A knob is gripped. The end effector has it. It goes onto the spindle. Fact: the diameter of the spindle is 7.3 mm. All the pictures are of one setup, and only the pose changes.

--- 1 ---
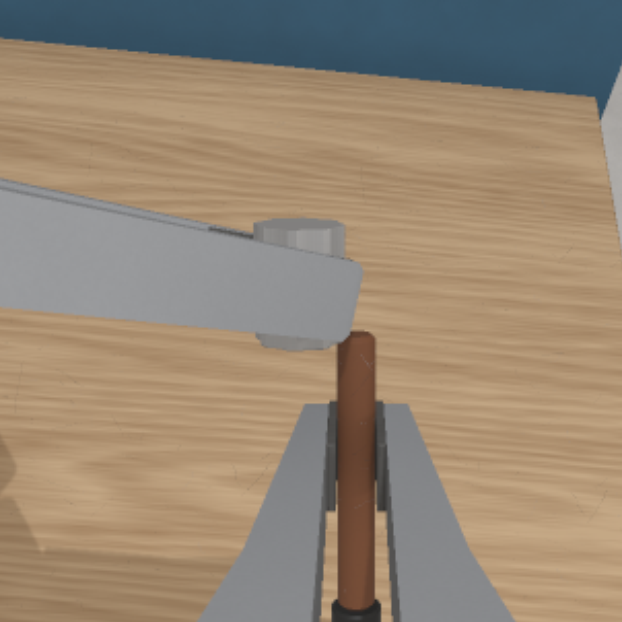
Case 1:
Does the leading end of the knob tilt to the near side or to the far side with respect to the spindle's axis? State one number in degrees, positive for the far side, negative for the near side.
1
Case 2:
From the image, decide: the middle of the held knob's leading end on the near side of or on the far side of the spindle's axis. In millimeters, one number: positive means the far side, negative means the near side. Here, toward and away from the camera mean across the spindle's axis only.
-5.5
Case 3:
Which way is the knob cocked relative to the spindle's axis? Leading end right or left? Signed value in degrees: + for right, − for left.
-1
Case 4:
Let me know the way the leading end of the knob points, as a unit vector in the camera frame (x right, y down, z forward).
[-0.01, 0.96, 0.27]

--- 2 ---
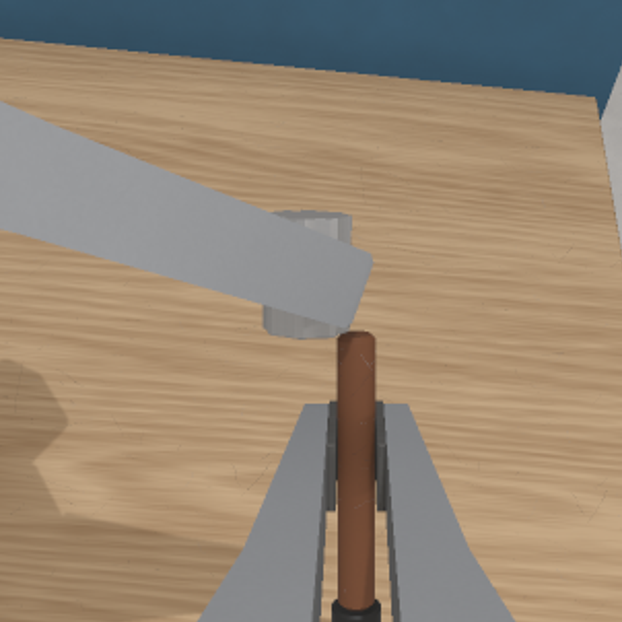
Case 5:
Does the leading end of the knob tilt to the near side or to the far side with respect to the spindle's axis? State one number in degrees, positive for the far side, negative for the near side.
-1
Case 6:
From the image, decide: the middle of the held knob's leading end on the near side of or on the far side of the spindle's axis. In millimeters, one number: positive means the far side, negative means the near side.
-3.0
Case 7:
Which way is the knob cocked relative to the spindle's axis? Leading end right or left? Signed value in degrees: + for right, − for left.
-1
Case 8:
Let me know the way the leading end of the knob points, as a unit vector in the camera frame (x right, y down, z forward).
[-0.02, 0.97, 0.24]

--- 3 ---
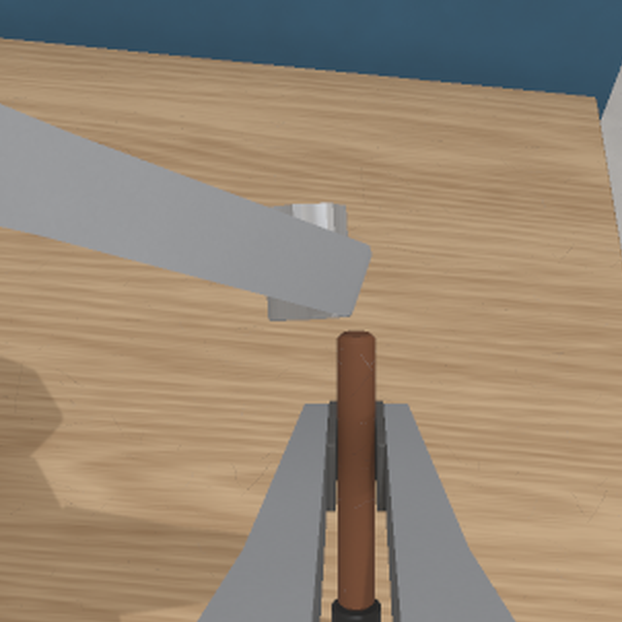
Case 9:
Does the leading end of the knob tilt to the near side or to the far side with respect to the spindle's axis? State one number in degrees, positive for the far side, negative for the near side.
-11
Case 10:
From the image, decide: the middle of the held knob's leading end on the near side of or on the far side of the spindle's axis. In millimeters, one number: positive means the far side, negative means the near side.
4.0
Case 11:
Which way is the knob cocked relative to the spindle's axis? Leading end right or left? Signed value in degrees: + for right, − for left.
3
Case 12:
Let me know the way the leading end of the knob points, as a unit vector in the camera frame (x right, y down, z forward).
[0.05, 1.00, 0.06]

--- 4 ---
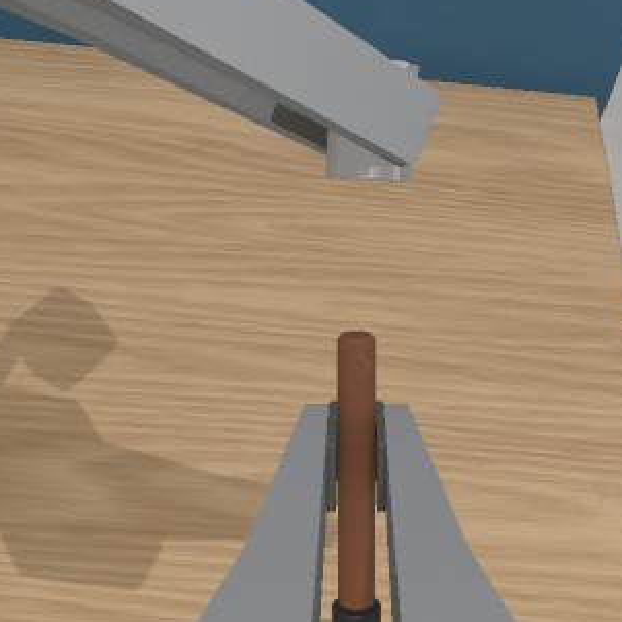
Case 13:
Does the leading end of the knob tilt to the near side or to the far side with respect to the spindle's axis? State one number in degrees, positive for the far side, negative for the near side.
-5
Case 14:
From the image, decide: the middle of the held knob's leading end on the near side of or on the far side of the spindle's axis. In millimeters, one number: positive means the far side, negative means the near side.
8.0
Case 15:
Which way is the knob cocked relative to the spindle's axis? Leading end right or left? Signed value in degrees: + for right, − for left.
-4
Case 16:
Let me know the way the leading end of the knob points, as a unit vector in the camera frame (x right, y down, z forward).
[-0.06, 0.98, 0.17]

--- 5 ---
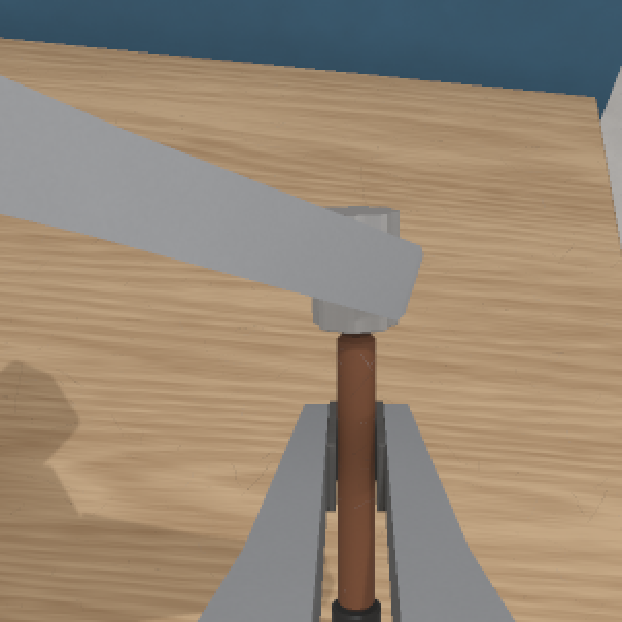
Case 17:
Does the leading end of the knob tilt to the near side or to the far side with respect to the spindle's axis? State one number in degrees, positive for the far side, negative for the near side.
0
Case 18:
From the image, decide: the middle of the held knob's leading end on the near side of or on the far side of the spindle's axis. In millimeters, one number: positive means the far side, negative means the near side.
-0.1
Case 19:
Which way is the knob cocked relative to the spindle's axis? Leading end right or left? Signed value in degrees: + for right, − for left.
0
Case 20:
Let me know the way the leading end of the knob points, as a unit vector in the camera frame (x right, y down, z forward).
[0.00, 0.97, 0.26]

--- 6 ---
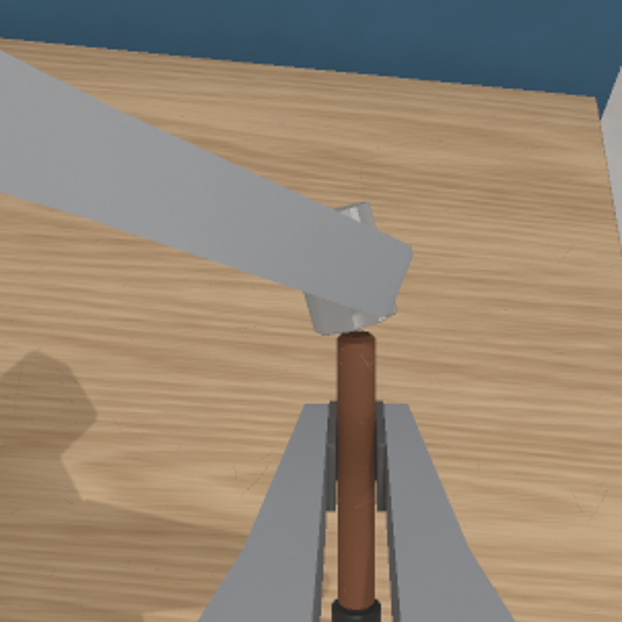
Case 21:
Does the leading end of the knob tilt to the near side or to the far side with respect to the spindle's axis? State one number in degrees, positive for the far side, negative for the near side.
-3
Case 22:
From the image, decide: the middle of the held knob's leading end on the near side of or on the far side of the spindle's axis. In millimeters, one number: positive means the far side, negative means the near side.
0.0
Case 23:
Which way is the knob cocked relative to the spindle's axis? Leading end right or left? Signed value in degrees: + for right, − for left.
15
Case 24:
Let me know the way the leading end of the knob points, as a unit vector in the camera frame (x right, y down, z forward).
[0.26, 0.94, 0.21]

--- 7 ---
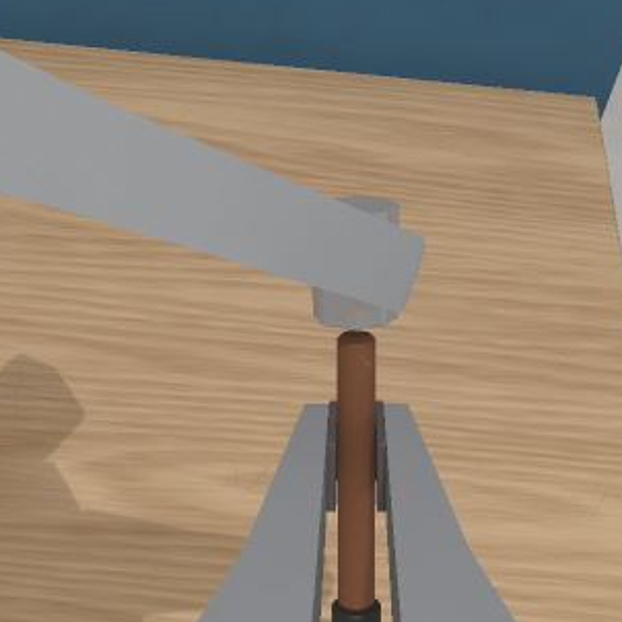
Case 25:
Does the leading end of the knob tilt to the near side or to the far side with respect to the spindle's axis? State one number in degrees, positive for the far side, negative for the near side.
6
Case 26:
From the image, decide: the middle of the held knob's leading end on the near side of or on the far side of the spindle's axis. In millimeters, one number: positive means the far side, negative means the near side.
0.1
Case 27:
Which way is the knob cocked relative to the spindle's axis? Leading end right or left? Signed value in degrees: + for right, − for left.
1
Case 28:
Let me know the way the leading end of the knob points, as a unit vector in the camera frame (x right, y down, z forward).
[0.01, 0.93, 0.36]
